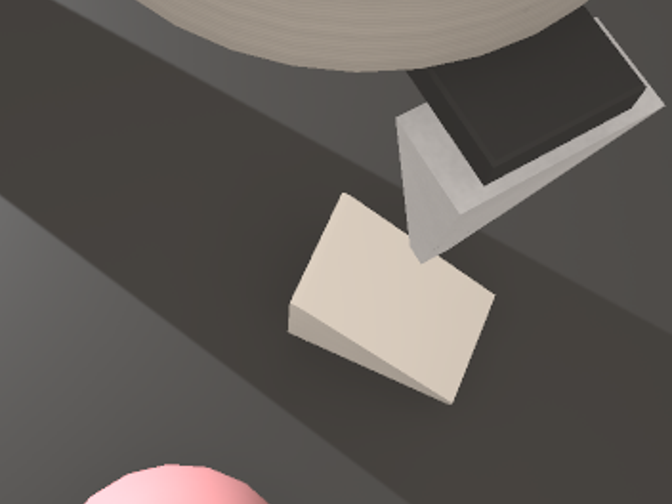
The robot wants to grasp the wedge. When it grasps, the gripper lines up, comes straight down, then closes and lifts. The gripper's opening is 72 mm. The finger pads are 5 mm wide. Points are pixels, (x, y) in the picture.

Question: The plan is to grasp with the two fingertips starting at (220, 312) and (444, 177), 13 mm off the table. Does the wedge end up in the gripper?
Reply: No
